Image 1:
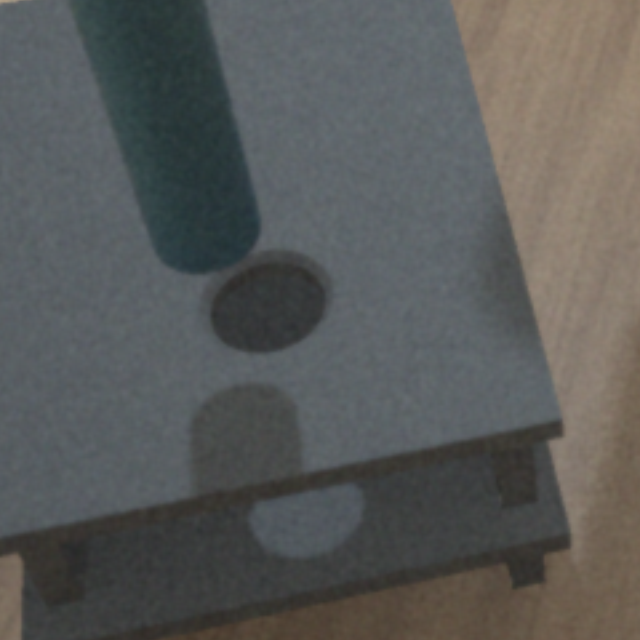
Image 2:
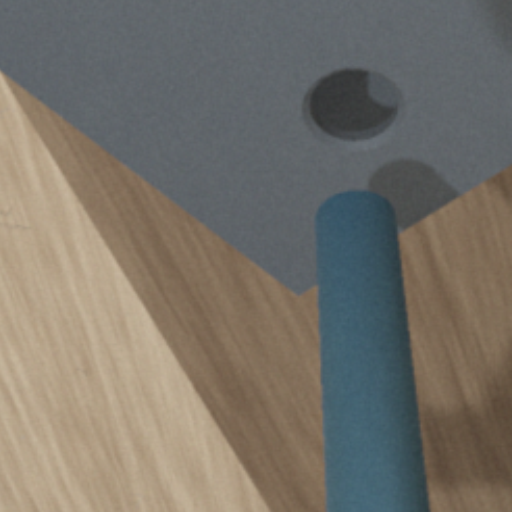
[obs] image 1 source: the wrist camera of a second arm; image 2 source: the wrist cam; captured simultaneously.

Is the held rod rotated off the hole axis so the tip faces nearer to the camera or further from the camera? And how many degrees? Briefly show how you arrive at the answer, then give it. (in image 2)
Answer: If it were straight, the held rod would be seen about 42° from end-on
It's seen about 45° from end-on
Its tail end leans 45 - 42 = 3° further from the camera, so its tip points nearer to the camera
=> 3 degrees nearer

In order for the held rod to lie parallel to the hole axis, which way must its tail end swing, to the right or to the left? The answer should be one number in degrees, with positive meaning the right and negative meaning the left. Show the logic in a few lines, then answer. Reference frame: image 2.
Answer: Tip at (355, 215)
30 mm back along its center line: (376, 484)
If it were straight, that would be at (358, 475)
The difference has a component of 17.8 px to the right
At about 12.8 px/mm, that's 17.8 / 12.8 = 1.4 mm
Its tail end leans asin(1.4 / 30) = 3° that way, so its tip points to the left
=> -3

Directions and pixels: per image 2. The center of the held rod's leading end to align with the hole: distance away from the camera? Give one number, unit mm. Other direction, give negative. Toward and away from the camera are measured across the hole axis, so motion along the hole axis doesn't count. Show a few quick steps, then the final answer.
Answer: Image 2: tip at (355, 215), hole at (354, 110)
Image 1: tip at (208, 235), hole at (266, 301)
Let g be the gap along the axis, d the offset away from image 2's camera, and s the offset to the right in image 2
s ≈ 0.0 mm
In image 2 it looks 10.2 mm out along the axis: 0.6 g + 0.8 d = 10.2
In image 1 it looks 5.8 mm out along the axis: 0.65 g - 0.52 d - 0.55 s = 5.8
Solving: g = 12.0 mm, d = 3.8 mm
=> -3.8
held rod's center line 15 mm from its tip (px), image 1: (166, 97)
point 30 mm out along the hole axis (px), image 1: (189, 18)
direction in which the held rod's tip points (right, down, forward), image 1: [0.02, 0.66, 0.75]
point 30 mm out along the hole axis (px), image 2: (356, 328)
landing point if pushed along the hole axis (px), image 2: (354, 139)
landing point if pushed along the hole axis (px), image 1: (238, 335)

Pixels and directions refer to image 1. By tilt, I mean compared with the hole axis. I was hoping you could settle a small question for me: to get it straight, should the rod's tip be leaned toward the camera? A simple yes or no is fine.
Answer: Yes

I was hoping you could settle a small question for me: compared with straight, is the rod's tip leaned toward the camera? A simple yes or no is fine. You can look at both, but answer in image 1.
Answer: No
